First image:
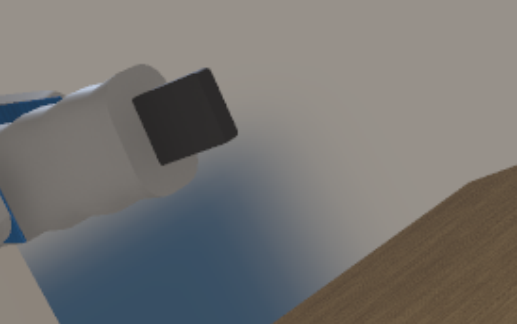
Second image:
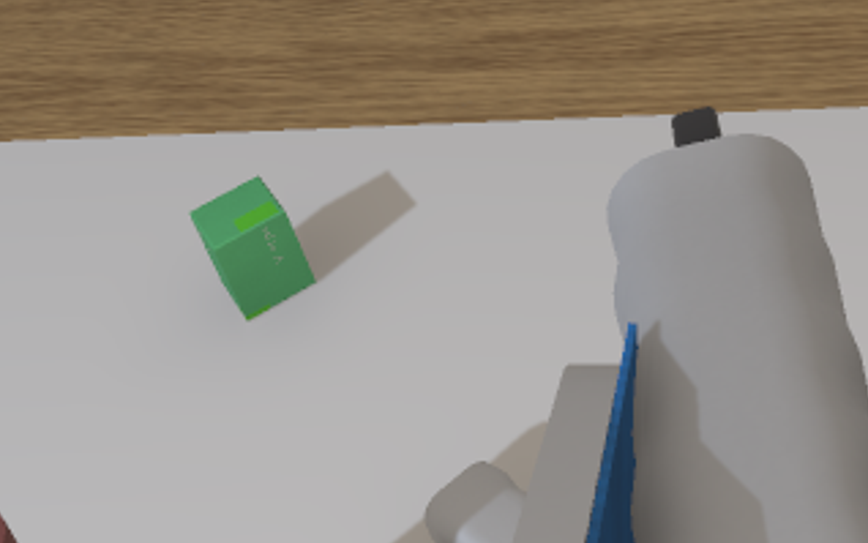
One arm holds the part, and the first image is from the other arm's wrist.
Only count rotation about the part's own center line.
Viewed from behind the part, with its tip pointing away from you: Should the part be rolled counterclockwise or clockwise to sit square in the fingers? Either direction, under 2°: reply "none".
clockwise

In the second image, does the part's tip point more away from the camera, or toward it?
away

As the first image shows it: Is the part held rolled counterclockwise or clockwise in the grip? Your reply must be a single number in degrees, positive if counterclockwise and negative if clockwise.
-12

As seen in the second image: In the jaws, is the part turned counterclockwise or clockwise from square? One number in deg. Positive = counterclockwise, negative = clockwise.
12

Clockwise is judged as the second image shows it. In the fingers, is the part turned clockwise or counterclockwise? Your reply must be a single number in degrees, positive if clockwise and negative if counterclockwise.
-12
